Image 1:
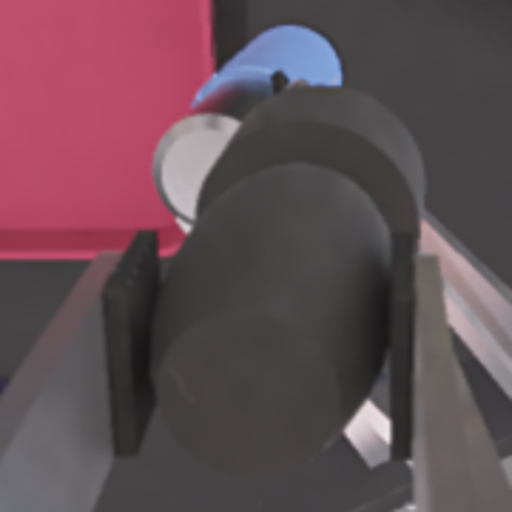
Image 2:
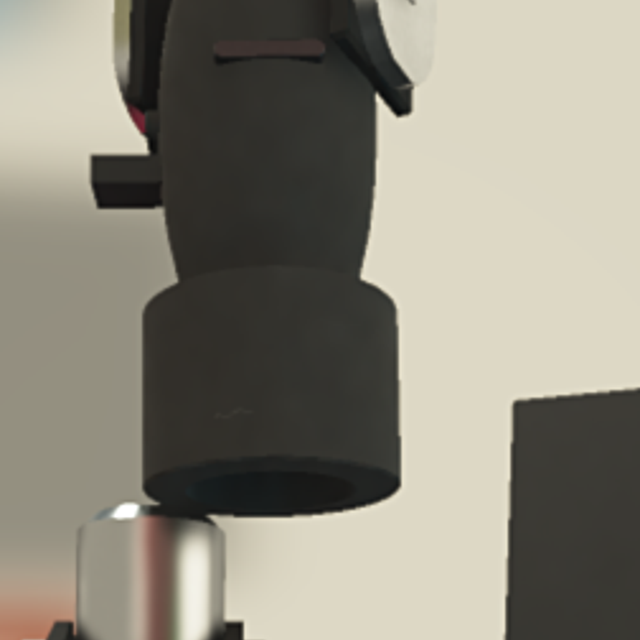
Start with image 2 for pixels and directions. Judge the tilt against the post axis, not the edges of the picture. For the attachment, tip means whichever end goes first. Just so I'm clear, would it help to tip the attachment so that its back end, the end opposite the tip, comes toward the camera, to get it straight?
No
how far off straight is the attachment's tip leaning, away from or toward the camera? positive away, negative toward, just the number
+2°
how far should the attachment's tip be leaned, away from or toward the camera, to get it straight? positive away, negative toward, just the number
-2°
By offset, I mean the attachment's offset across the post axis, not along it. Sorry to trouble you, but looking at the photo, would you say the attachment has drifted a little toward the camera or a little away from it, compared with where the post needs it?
toward
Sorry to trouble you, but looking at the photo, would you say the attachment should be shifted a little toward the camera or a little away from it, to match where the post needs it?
away
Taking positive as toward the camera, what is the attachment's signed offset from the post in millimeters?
+9 mm
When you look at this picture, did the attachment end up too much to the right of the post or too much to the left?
right
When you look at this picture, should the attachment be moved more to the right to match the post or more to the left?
left
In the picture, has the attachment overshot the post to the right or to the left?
It has overshot to the right.
